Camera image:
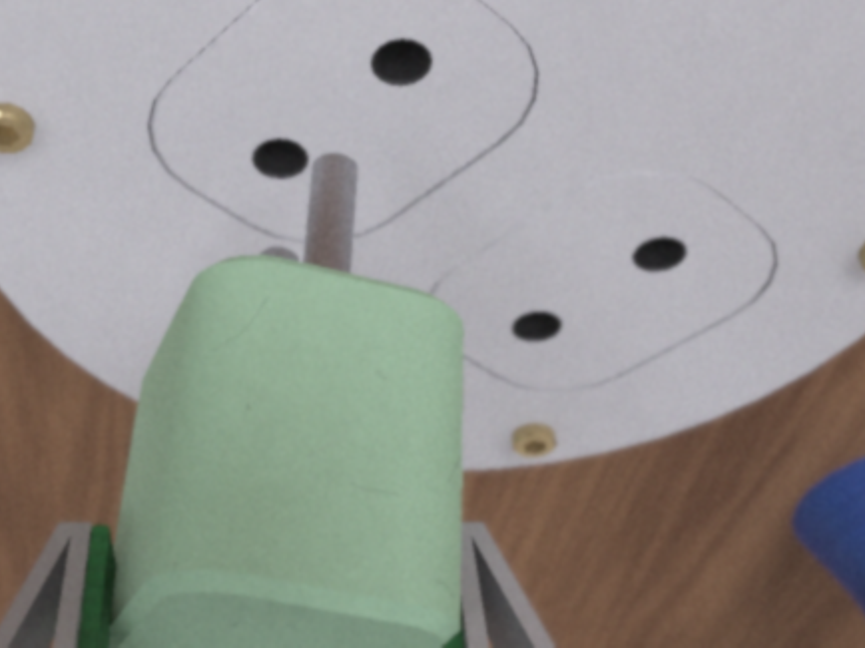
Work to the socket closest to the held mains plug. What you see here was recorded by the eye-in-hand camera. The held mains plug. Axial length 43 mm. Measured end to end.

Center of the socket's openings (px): (338, 112)
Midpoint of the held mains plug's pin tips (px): (305, 211)
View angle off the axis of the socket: 42°
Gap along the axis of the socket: 14 mm
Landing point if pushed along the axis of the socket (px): (306, 120)
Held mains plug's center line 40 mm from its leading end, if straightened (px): (302, 582)

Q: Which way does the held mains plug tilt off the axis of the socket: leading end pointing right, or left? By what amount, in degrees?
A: Right, 4°

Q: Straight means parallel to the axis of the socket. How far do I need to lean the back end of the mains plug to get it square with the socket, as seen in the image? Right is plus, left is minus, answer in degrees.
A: 4°

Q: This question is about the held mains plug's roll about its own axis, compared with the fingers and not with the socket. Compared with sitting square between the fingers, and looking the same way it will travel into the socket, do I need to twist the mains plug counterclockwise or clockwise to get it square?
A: counterclockwise

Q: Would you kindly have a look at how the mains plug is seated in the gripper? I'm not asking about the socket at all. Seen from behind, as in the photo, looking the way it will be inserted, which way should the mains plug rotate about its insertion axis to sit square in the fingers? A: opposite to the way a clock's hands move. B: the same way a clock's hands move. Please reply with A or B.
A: A

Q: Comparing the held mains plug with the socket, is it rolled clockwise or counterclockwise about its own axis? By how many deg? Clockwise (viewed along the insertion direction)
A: Counterclockwise, 25°

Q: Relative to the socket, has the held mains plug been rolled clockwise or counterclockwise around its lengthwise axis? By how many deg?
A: Counterclockwise, 25°

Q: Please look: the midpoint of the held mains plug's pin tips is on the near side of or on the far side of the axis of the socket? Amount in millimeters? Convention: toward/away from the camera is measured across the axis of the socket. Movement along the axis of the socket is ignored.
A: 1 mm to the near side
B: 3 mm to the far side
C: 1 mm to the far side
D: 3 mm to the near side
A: C

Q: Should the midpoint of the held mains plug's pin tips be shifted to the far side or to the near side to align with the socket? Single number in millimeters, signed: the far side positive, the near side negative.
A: -1

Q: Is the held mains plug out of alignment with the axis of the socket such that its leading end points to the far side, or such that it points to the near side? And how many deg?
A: Near side, 11°

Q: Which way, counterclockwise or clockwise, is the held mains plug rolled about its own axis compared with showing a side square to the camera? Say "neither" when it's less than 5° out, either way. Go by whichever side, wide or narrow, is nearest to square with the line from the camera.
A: Clockwise
